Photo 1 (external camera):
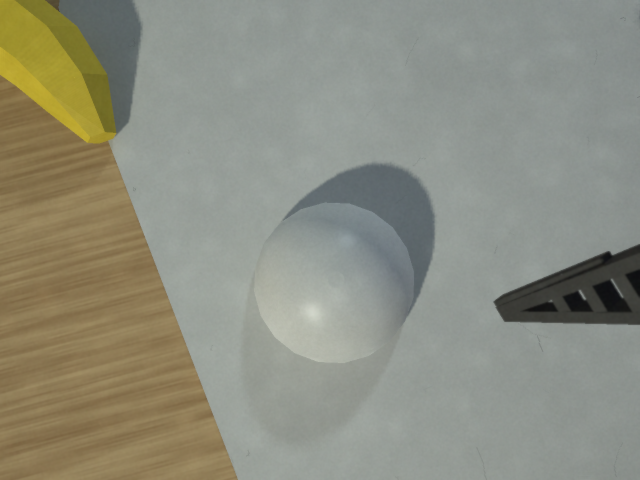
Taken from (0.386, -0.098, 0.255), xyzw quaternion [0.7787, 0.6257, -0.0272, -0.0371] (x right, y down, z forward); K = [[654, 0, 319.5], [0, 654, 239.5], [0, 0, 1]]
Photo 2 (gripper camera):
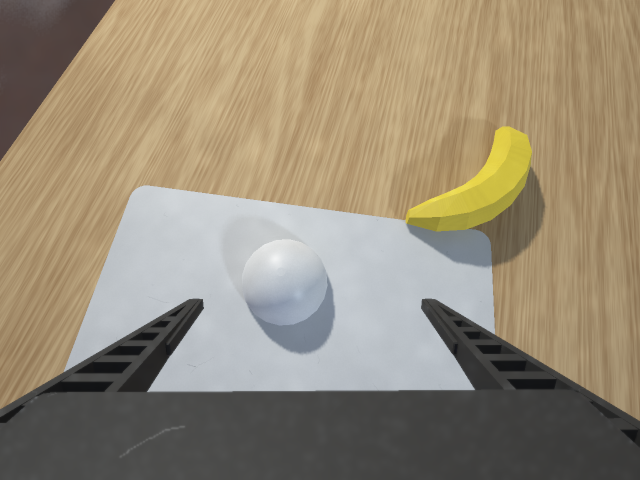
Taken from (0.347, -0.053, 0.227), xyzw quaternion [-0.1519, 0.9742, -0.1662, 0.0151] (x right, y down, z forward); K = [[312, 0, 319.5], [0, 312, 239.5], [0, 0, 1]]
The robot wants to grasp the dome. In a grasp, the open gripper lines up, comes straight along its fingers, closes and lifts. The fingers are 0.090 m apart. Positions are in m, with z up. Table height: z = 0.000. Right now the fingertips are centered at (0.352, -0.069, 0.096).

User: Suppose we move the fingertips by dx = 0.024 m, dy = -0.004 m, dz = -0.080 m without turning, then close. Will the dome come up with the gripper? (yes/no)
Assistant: no

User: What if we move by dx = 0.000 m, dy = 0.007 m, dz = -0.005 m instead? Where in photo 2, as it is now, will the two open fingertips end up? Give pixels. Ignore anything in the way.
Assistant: (200, 321) and (414, 320)

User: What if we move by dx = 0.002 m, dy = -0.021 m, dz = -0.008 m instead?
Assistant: (224, 260) and (420, 261)
